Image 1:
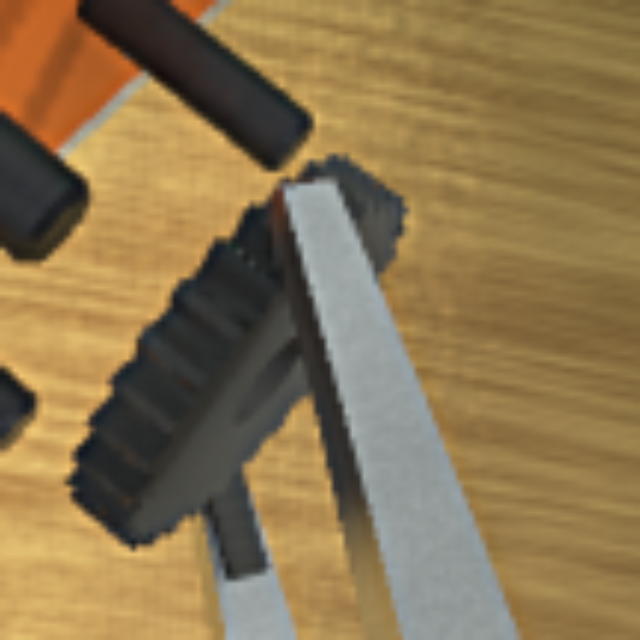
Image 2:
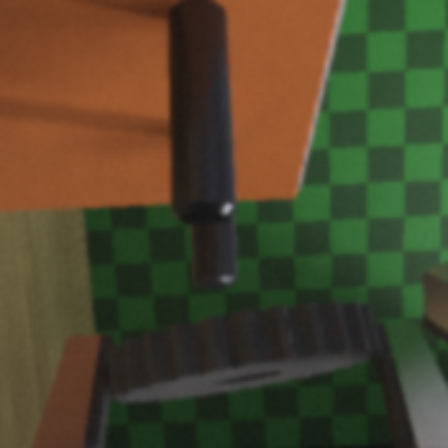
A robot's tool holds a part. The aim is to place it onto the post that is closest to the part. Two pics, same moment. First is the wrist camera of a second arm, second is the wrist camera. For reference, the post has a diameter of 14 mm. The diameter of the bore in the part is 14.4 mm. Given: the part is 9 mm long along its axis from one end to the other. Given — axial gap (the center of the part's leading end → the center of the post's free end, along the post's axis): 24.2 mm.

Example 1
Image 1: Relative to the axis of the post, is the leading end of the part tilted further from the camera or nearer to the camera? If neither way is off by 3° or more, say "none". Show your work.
If it were straight, the part would be seen about 83° from end-on
It's seen about 76° from end-on
Its back end leans 83 - 76 = 7° nearer to the camera, so its leading end points further from the camera
So: further
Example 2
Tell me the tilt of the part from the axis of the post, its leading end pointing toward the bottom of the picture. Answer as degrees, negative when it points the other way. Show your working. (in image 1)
Leading end at [215, 334]
10 mm back along its center line: [278, 384]
If it were straight, that would be at [277, 387]
The difference has a component of 2.9 px toward the top of the picture
At about 8.34 px/mm, that's 2.9 / 8.34 = 0.3 mm
Its back end leans asin(0.3 / 10) = 2° that way, so its leading end points toward the bottom of the picture
So: 2
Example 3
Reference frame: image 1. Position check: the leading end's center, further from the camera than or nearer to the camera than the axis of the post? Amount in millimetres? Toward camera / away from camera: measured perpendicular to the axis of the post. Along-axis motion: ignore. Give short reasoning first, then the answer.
Image 1: leading end at [215, 334], post at [62, 230]
Image 2: leading end at [239, 333], post at [204, 218]
Let g be the gap along the axis, d the offset away from image 1's camera, and s the offset downward in image 1
s ≈ -2.5 mm
In image 1 it looks 22.2 mm out along the axis: 0.97 g + 0.23 d = 22.2
In image 2 it looks 6.2 mm across the axis (right is positive): -0.9 d - 0.44 s = 6.2
Solving: g = 24.2 mm, d = -5.7 mm
So: 5.7 mm nearer
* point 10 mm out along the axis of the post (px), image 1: [121, 280]
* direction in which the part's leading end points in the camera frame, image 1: [-0.72, -0.60, 0.35]
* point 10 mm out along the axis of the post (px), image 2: [205, 265]
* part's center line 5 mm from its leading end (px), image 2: [243, 358]
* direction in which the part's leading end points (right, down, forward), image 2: [-0.16, -0.93, 0.34]
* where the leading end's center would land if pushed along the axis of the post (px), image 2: [233, 217]
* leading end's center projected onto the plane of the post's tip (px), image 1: [67, 208]
